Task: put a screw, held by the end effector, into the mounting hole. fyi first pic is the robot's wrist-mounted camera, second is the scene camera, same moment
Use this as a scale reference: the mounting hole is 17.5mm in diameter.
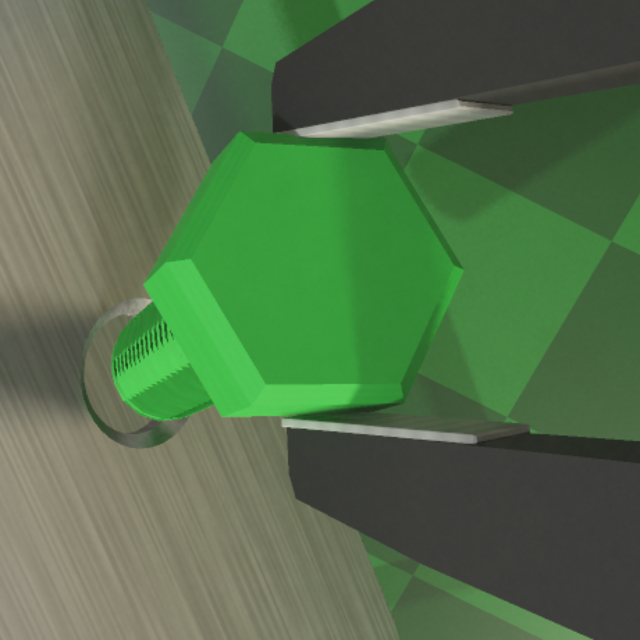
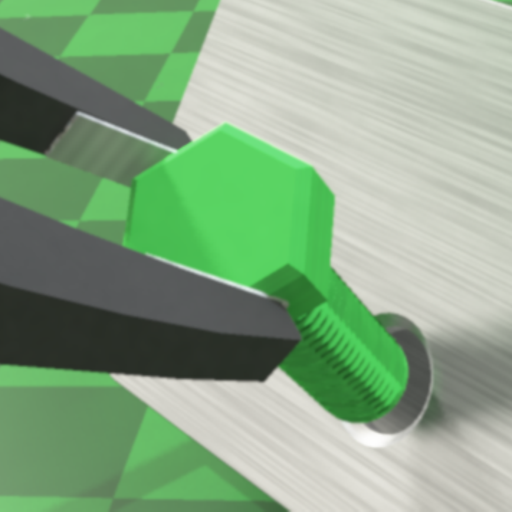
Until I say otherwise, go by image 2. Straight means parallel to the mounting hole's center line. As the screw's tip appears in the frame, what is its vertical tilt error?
Tip tilted down
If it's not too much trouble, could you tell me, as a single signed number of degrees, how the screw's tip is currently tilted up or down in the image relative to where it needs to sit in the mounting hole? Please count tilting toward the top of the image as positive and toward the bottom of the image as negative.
-14°
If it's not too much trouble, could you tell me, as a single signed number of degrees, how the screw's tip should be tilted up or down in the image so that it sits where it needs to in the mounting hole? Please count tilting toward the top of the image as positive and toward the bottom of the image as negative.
+14°
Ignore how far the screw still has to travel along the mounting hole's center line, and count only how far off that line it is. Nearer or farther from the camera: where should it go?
farther
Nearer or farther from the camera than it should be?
nearer
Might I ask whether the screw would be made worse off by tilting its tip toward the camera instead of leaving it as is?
No
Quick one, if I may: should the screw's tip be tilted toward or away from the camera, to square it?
Toward
